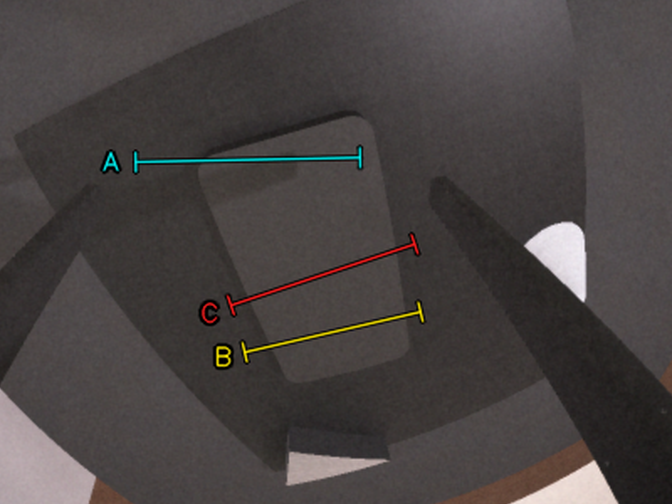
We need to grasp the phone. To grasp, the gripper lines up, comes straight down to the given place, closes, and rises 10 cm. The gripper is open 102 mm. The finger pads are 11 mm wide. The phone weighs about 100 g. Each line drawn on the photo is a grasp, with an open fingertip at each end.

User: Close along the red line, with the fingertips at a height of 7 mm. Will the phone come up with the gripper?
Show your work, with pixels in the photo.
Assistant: Open fingertips: (230, 305) and (414, 244)
Way in: clear.
The fingers overlap it by 3 mm from their tips.
Width at the pads: 79 mm
Once gripped, the pads press on it about 5° from head-on.
Weight: about 100 g
Center of mass: (322, 276), 1 mm horizontally from the middle of where it's gripped
The pads can hold that.
Answer: Yes.
